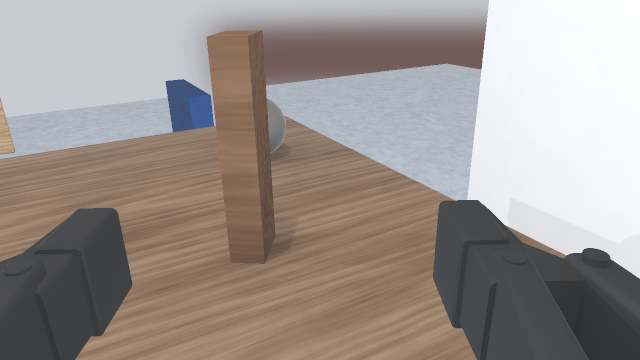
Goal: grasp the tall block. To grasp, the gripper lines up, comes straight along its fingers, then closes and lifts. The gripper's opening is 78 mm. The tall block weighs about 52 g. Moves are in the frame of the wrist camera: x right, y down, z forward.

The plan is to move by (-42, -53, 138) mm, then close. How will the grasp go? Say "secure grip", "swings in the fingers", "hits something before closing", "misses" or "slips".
secure grip
